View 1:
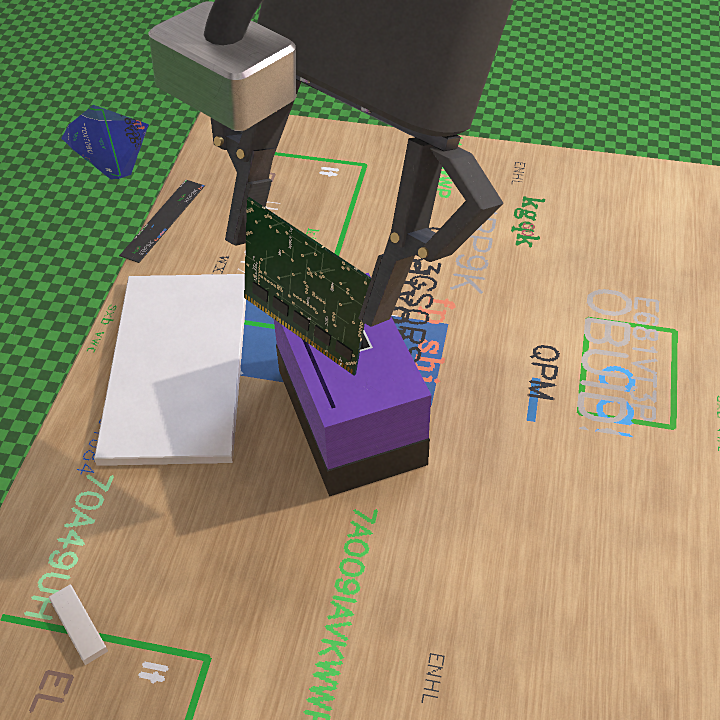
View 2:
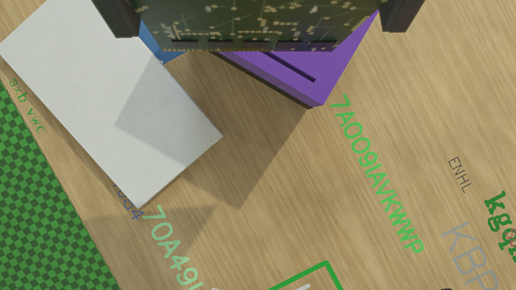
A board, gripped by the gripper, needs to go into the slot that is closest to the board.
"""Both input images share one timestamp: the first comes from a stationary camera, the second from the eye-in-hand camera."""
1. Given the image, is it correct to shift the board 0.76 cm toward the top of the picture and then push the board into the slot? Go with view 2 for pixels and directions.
Not yet. Tilt the board's tail end 6° to the left and 5° toward the bottom of the picture, pivoting on its leading end. Turn it 31° clockwise, as seen from its tail end. Then make that move, and guide it straight in.
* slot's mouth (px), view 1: (310, 354)
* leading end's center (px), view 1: (298, 335)
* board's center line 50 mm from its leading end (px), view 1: (305, 267)
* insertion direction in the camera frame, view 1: [0.01, 0.63, 0.78]
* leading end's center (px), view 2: (248, 49)
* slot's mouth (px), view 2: (250, 43)
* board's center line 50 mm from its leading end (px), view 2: (258, 6)
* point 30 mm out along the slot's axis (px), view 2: (248, 28)
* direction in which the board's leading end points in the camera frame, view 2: [-0.09, 0.01, 1.00]
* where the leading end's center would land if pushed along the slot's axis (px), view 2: (250, 58)
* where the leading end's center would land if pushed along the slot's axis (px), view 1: (301, 363)

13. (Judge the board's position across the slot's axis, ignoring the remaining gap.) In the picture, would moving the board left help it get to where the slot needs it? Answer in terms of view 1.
No

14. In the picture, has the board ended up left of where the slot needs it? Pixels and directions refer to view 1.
Yes
